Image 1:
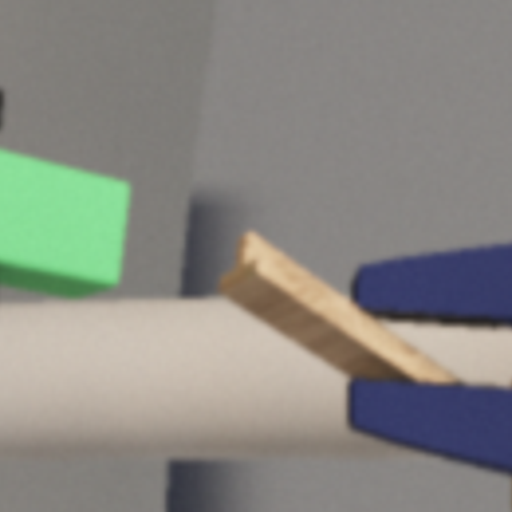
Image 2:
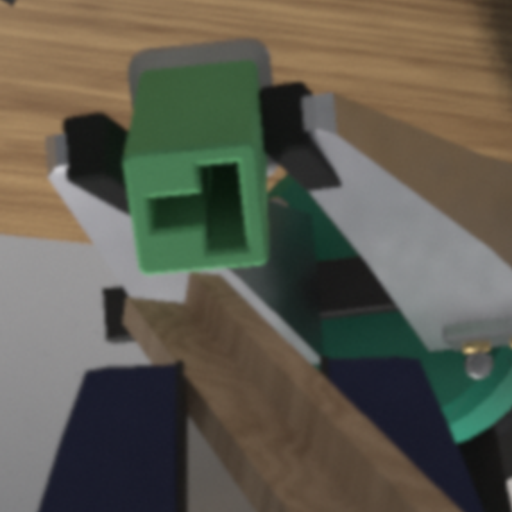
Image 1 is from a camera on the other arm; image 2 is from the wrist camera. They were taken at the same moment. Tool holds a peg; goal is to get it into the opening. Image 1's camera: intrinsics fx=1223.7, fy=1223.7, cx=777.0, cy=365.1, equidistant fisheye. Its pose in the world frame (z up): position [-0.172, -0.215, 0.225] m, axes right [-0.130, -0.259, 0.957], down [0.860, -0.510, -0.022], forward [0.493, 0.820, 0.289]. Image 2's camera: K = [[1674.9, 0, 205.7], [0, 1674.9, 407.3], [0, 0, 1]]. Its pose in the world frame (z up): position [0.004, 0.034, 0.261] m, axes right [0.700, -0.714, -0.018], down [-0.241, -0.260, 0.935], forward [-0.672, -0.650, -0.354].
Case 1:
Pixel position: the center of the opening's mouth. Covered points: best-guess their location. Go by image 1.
(102, 243)
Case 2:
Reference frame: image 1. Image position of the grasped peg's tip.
(240, 257)
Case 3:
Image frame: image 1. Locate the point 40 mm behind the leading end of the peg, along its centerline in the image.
(414, 376)
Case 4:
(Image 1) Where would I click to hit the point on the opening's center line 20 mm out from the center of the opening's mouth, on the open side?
(228, 271)
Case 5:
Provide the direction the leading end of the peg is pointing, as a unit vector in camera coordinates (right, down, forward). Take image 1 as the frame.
[-0.40, -0.41, -0.82]
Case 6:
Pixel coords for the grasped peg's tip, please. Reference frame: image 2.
(168, 313)
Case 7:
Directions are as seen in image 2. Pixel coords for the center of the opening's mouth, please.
(196, 210)
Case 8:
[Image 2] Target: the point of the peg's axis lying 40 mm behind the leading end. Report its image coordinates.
(290, 462)
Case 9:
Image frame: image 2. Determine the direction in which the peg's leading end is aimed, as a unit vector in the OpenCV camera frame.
[-0.23, -0.31, 0.92]
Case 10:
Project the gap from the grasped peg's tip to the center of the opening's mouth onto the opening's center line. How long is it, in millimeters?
20.9 mm
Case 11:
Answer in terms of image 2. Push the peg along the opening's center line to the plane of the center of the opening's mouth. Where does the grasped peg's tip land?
(178, 223)
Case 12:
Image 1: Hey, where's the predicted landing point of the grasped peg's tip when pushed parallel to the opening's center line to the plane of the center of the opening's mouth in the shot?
(108, 226)
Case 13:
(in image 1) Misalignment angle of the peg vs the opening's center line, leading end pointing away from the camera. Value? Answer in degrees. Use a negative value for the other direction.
-4
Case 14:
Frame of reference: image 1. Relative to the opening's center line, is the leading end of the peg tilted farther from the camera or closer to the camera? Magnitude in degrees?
Closer, 4°
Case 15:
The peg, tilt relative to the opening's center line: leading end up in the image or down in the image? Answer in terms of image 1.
Up
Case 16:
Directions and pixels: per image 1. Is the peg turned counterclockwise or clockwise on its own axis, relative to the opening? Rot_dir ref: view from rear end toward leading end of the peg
Clockwise
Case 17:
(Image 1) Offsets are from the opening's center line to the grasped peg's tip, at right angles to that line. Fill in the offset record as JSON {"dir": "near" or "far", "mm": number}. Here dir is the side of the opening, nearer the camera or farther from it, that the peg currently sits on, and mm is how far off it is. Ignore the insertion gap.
{"dir": "near", "mm": 0.6}
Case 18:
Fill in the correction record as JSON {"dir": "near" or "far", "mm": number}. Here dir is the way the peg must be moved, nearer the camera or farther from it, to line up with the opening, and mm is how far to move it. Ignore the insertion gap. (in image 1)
{"dir": "far", "mm": 0.6}
